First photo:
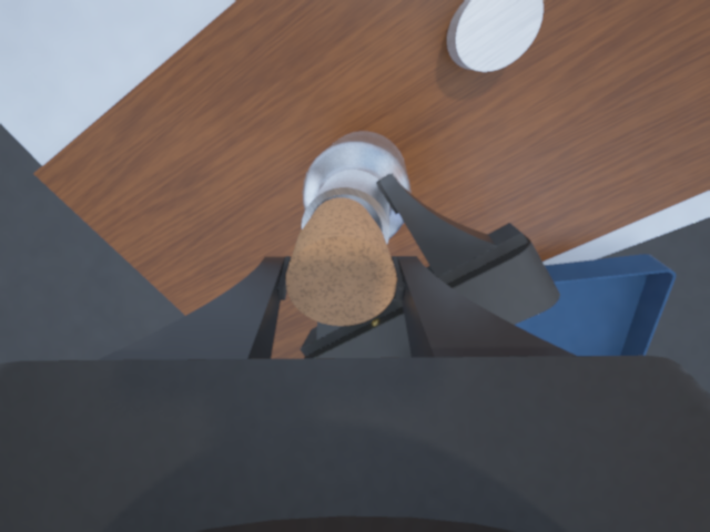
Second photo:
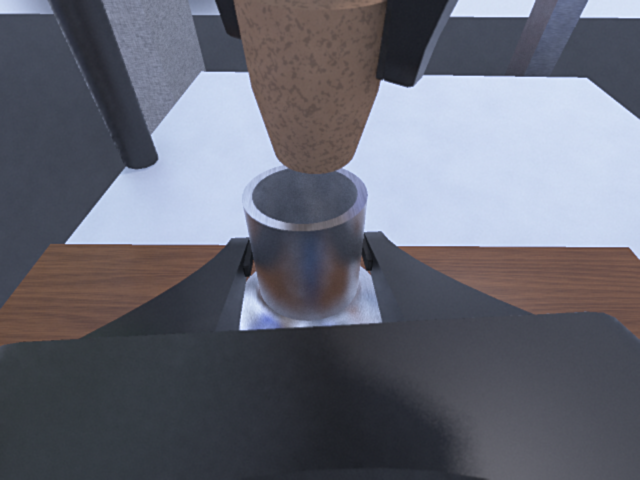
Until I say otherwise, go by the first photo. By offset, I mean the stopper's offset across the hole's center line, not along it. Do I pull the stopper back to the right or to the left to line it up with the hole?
right
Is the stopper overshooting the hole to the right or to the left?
left
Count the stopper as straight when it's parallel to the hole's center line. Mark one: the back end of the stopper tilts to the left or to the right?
right
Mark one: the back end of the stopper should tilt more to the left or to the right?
left
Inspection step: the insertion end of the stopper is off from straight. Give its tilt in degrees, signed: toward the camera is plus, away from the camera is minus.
6°
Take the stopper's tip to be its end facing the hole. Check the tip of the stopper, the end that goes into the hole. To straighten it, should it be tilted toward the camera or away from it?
Away from it
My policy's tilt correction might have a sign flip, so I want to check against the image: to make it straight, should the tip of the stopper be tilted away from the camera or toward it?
The tip should be tilted away from the camera.
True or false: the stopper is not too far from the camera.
True
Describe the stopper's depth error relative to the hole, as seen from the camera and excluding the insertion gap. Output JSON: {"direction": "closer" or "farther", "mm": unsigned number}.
{"direction": "closer", "mm": 6.4}
